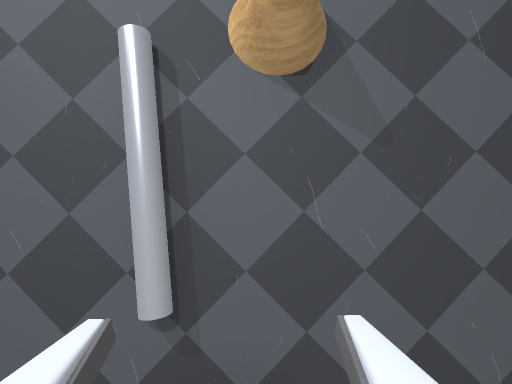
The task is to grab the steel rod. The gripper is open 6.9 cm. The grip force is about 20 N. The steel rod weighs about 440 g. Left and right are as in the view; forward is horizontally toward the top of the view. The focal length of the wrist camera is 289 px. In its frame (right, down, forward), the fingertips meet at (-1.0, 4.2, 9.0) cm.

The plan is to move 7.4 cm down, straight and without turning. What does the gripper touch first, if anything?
Nothing
